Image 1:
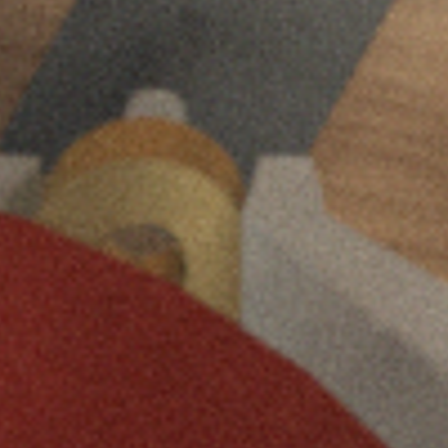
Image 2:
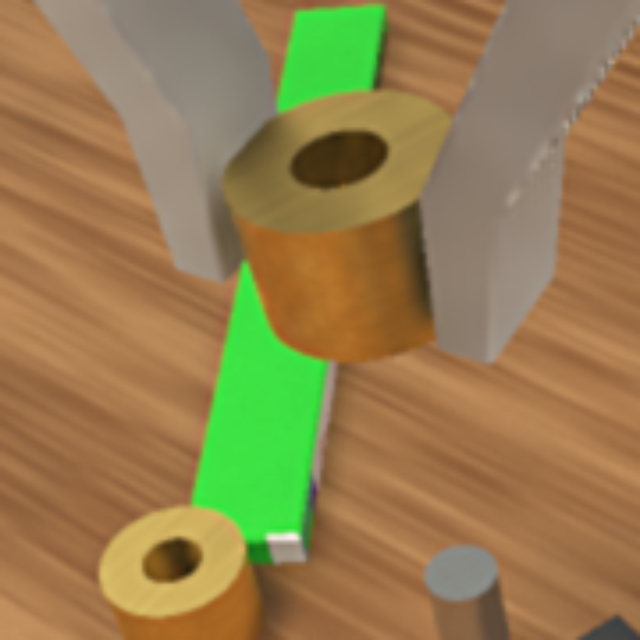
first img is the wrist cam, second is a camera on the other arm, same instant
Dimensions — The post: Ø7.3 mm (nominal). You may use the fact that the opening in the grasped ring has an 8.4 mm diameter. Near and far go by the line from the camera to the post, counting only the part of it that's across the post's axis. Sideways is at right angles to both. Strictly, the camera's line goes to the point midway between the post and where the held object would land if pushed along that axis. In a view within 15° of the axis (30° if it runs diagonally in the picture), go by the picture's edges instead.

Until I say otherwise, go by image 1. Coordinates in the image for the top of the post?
(155, 117)
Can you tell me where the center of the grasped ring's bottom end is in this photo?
(145, 215)
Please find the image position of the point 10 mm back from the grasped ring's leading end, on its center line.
(141, 252)
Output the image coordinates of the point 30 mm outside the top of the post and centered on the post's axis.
(125, 195)
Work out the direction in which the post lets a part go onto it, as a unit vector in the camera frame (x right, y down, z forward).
[-0.06, -0.14, 0.99]
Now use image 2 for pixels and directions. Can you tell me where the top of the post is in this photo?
(460, 572)
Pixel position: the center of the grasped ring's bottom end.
(377, 289)
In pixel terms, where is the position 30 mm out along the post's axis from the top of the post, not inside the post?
(414, 348)
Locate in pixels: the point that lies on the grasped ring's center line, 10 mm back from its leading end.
(350, 196)
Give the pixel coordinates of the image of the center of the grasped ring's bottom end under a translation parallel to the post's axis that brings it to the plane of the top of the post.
(437, 564)
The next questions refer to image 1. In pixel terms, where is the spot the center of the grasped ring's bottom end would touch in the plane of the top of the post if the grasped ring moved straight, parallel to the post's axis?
(177, 117)
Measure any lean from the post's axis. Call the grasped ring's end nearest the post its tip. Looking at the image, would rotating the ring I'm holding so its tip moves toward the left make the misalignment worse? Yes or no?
Yes
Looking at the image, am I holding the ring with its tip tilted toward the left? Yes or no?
Yes
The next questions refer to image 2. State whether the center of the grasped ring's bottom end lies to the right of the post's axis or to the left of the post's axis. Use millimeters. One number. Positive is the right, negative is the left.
-2
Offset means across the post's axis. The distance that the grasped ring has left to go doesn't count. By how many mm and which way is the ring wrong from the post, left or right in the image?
2 mm left
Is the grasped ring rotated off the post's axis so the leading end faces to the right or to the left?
right
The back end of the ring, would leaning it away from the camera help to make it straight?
No
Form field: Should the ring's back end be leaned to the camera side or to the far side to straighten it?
The back end should be leaned 3° to the camera side.
